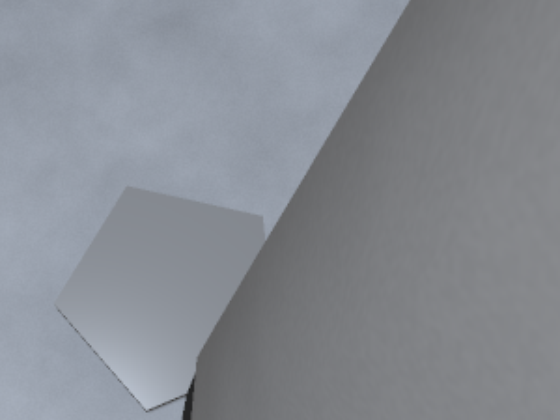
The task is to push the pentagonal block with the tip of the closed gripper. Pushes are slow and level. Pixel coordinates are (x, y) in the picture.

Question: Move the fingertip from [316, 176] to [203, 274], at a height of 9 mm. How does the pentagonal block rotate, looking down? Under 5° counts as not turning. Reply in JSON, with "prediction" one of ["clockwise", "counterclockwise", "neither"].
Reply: {"prediction": "neither"}
